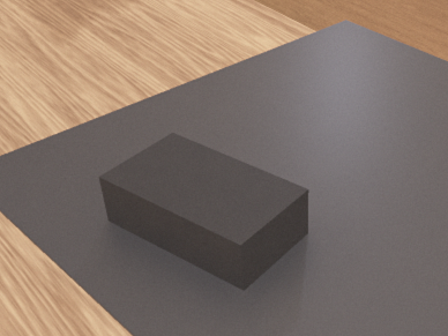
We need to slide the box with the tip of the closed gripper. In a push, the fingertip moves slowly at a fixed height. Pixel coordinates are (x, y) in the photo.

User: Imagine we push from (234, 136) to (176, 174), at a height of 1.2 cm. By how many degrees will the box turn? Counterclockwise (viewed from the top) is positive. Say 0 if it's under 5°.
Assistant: 19
